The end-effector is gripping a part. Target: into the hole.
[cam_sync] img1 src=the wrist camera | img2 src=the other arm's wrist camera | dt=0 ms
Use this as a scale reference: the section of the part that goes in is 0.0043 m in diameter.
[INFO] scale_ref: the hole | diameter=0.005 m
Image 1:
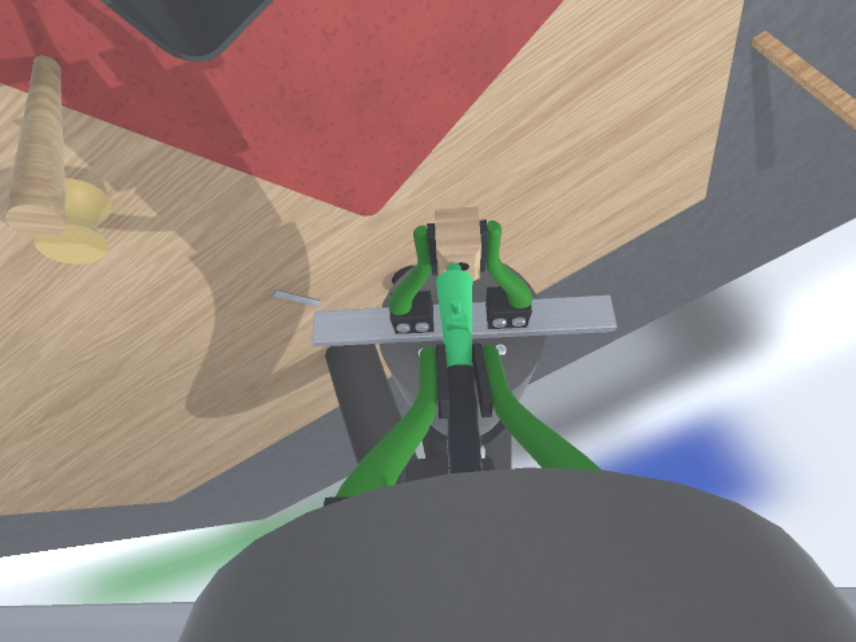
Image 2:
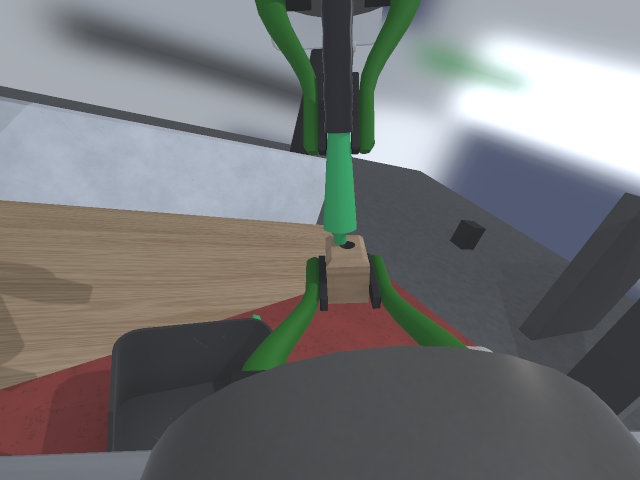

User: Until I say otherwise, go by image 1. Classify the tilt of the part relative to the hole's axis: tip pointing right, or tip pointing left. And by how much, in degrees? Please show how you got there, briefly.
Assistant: Tip at [453, 266]
50 mm back along its center line: [462, 425]
If it were straight, that would be at [462, 430]
The difference has a component of 1.2 px right
At about 3.98 px/mm, that's 1.2 / 3.98 = 0.3 mm
Its tail end leans asin(0.3 / 50) = 0° that way
So: 0°
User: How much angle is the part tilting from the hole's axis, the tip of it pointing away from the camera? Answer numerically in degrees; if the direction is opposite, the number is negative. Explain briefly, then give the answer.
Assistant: If it were straight, the part would be seen about 57° from end-on
It's seen about 51° from end-on
Its tail end leans 57 - 51 = 6° towards the camera, so its tip points away from the camera
So: 6
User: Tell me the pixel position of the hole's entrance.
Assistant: [460, 267]
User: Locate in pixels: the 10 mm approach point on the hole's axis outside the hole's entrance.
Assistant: [462, 295]
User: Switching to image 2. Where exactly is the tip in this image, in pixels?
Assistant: [340, 242]
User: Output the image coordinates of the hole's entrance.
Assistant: [347, 244]
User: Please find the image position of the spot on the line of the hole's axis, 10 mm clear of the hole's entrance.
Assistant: [347, 217]
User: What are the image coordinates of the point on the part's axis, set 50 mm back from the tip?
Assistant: [338, 75]
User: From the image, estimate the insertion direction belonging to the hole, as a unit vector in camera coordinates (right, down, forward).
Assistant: [0.04, 0.87, 0.49]
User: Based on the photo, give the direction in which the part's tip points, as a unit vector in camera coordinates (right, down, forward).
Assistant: [0.04, 0.92, 0.40]
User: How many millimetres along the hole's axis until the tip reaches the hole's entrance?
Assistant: 0.3 mm
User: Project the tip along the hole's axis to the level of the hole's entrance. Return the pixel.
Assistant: [340, 243]
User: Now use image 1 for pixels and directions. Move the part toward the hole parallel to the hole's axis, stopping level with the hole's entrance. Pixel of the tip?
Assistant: [453, 265]
